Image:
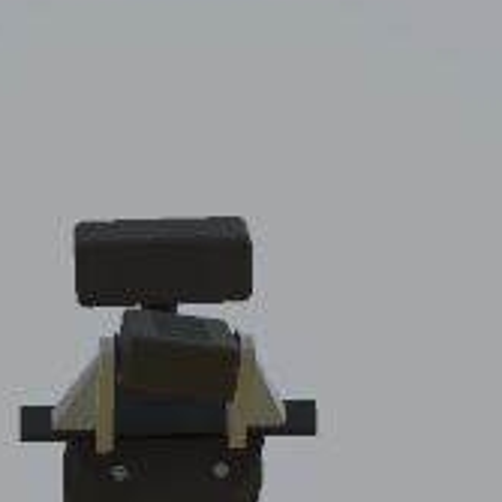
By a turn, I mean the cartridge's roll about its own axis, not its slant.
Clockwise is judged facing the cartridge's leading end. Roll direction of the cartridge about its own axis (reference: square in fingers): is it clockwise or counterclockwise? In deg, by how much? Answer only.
clockwise, 9°
